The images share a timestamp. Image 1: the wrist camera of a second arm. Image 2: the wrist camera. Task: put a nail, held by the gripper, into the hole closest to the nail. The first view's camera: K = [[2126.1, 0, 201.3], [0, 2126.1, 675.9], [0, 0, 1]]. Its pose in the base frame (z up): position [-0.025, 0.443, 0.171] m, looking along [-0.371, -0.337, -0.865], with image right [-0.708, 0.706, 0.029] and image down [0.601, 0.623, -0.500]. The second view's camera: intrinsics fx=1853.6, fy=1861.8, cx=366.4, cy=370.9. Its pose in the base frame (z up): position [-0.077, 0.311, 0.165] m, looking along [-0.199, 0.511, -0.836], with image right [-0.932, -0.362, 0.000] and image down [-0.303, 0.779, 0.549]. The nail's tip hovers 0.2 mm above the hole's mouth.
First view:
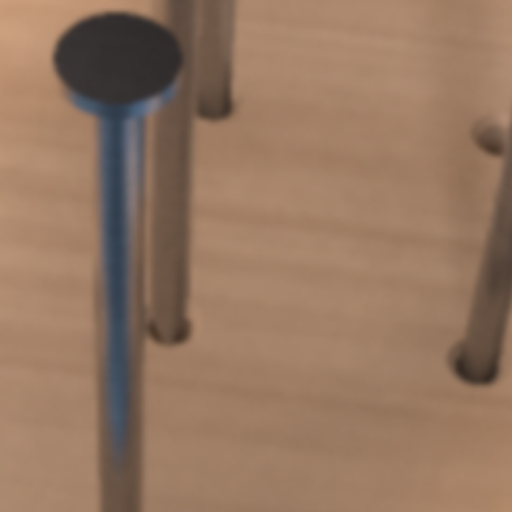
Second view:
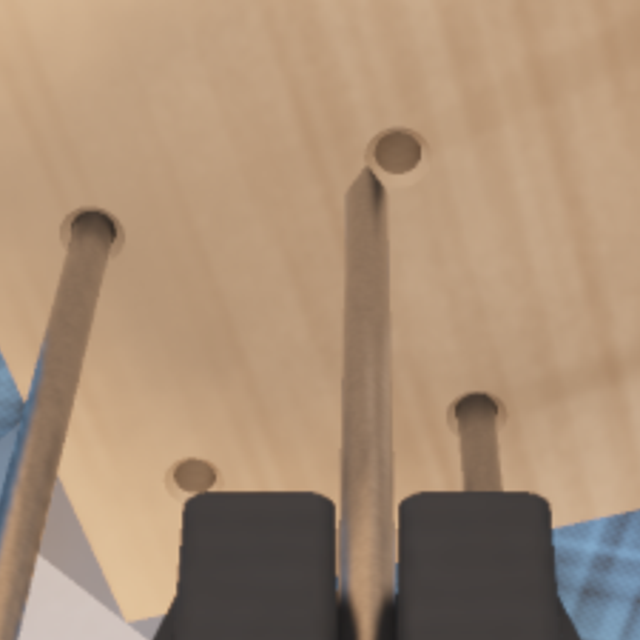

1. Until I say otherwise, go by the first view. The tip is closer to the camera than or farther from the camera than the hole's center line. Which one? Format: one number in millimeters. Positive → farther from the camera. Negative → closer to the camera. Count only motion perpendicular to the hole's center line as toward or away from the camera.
-2.4
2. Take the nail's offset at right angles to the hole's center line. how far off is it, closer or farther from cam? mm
closer, 2.4 mm
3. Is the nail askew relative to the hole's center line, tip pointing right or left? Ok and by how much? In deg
0.0°
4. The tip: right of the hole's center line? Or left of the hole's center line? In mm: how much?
left, 0.2 mm
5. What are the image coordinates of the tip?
(168, 345)
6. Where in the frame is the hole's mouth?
(170, 322)
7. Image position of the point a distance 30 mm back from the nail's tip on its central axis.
(174, 53)
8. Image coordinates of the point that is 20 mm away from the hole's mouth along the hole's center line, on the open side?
(175, 137)
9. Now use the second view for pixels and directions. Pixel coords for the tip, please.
(366, 168)
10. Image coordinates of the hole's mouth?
(398, 157)
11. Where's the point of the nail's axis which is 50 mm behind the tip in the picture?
(366, 612)
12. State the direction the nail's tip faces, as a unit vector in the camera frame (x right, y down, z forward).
[0.00, -0.55, 0.84]
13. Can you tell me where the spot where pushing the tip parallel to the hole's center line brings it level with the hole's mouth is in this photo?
(366, 167)
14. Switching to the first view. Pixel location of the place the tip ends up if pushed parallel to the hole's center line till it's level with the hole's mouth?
(168, 346)
